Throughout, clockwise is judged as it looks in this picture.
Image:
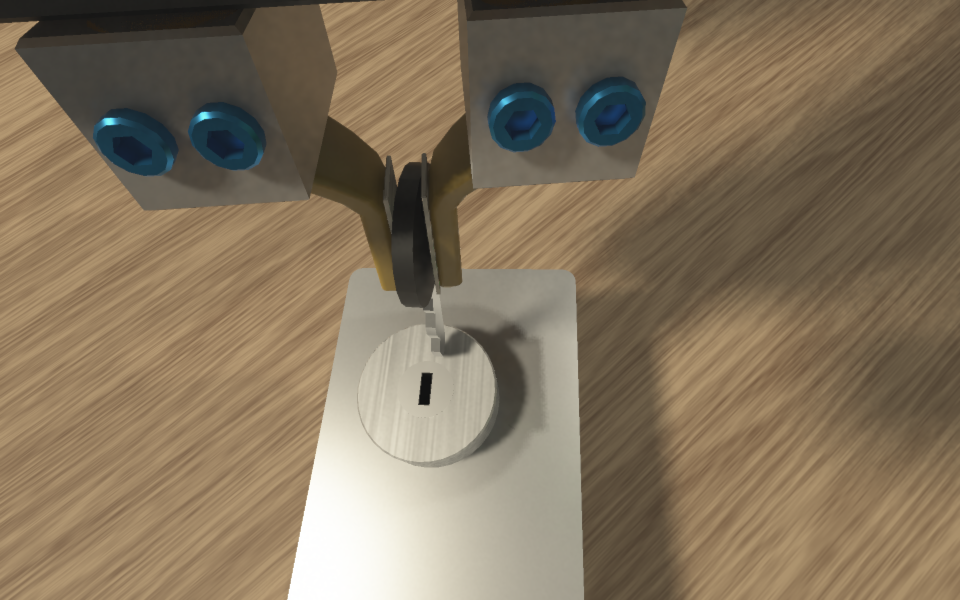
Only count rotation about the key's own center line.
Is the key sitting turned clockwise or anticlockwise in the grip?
Clockwise
